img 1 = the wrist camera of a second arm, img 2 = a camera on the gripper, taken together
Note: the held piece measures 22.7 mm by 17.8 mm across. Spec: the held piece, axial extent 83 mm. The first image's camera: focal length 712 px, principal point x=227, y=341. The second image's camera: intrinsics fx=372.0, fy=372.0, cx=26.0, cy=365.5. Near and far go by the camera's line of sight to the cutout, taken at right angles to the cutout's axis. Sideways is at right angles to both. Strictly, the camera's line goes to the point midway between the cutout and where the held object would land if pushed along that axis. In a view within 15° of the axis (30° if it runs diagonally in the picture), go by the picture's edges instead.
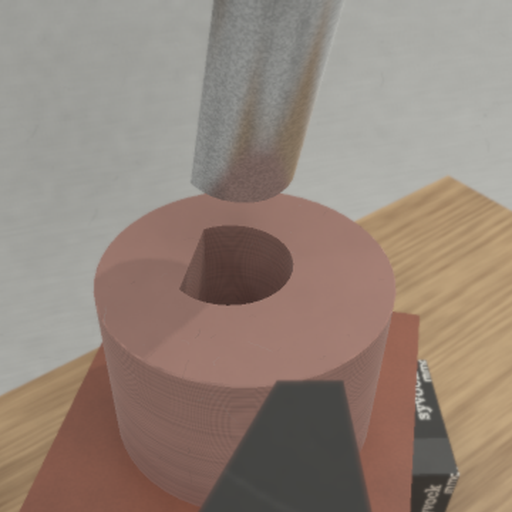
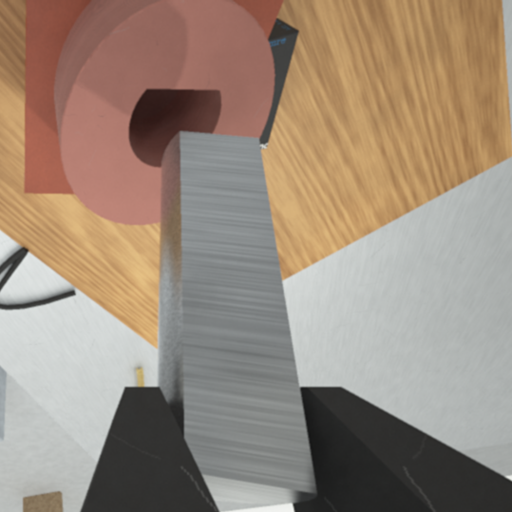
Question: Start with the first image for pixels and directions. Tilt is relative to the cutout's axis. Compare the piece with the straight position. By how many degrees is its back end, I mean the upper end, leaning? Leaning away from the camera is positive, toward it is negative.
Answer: -12°
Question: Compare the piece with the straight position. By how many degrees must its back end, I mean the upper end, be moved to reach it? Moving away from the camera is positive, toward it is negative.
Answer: +12°
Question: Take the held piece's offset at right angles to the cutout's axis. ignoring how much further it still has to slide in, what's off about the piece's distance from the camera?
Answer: it's too far
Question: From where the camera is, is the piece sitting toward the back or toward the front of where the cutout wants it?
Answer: back
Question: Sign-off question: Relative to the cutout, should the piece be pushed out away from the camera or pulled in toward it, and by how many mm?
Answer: In toward the camera, 3.6 mm
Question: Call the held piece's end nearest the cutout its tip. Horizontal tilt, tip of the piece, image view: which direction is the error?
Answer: Left
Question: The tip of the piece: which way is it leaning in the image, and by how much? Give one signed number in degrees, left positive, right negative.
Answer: 8°
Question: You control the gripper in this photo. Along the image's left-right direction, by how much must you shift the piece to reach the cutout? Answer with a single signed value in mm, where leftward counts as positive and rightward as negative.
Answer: +1.3 mm
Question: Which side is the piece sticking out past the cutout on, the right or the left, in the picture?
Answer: right
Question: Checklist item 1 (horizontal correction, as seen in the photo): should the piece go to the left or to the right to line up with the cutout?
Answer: Left
